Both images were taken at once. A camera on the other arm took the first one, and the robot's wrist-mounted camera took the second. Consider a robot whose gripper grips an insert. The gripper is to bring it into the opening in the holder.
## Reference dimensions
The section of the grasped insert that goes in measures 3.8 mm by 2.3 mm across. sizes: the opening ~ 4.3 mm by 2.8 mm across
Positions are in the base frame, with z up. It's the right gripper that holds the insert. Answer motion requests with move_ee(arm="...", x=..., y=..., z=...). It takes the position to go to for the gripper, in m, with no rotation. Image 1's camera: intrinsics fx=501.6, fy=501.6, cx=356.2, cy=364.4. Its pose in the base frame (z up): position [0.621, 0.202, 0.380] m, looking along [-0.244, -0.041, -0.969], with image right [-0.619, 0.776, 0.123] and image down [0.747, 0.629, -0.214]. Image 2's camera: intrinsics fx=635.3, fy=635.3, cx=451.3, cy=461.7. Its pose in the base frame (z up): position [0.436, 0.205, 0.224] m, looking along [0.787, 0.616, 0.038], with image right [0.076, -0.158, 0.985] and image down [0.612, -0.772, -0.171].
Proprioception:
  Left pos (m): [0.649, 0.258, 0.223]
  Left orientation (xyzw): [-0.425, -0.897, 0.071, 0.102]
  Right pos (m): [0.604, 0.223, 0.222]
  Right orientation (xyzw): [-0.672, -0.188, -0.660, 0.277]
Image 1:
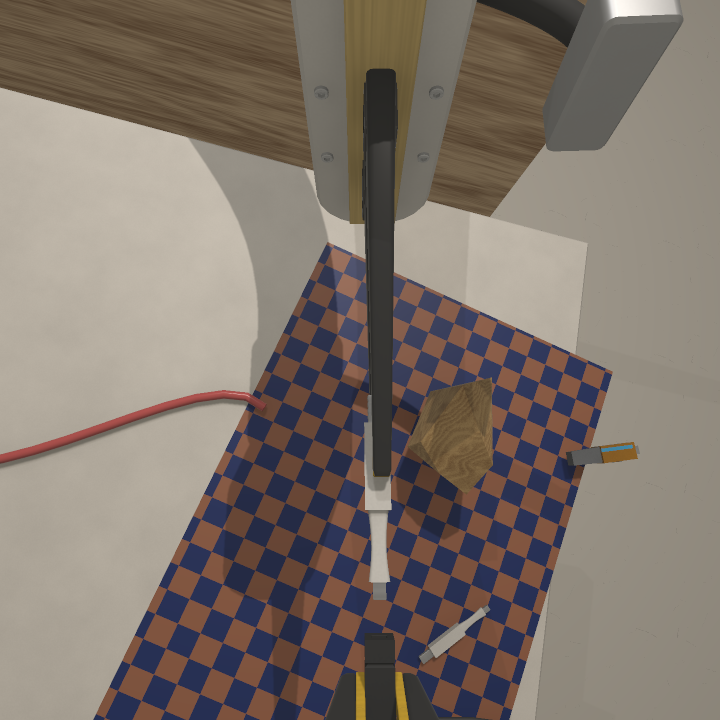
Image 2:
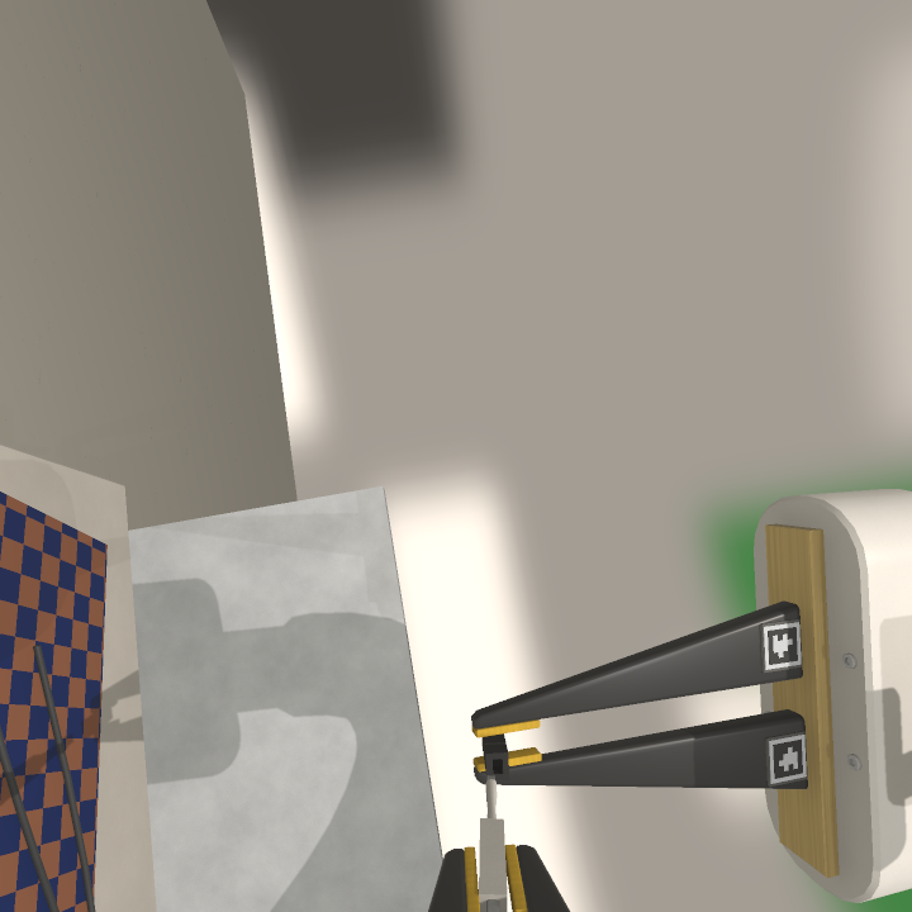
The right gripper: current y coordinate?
0.223
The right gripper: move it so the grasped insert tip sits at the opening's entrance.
move_ee(arm="right", x=0.611, y=0.228, z=0.225)
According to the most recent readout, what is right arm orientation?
[-0.672, -0.188, -0.660, 0.277]
